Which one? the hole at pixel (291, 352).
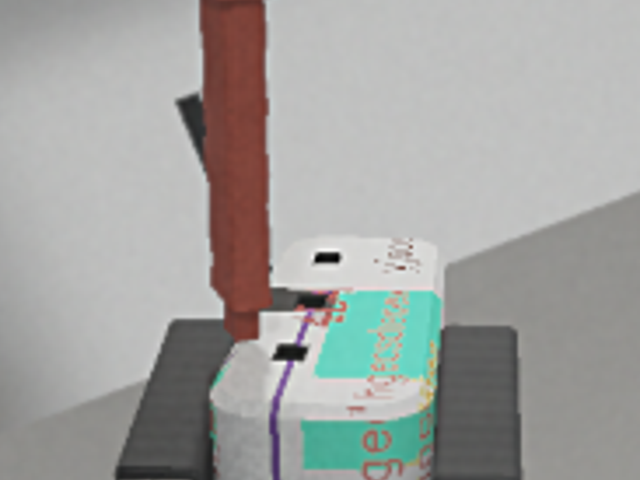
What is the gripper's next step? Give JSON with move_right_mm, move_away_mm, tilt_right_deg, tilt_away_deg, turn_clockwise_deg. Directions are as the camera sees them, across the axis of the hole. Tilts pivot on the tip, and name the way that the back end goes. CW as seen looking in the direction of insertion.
{"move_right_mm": 5.2, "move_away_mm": -4.1, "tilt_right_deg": -1, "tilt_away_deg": 4, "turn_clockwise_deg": 30}
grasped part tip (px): x=242, y=333
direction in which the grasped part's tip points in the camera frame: [-0.04, 0.90, 0.43]
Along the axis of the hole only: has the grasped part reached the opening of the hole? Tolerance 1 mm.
yes
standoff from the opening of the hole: 0.8 mm
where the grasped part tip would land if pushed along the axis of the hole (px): x=242, y=340
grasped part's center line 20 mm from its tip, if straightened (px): x=232, y=153
